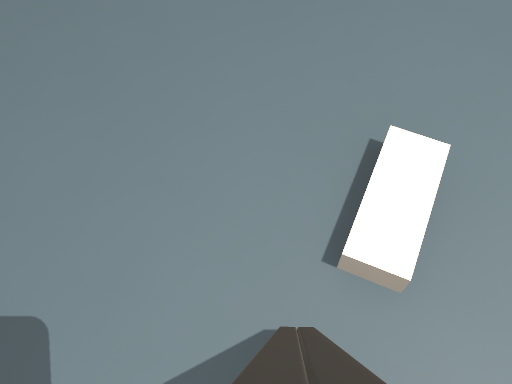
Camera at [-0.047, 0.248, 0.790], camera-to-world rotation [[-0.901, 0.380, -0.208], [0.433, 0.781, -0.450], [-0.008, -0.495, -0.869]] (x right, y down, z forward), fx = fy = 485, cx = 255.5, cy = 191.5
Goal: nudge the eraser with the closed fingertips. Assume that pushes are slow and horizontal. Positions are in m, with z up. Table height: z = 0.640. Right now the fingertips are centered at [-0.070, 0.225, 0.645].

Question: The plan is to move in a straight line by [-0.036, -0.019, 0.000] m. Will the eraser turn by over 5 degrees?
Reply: No
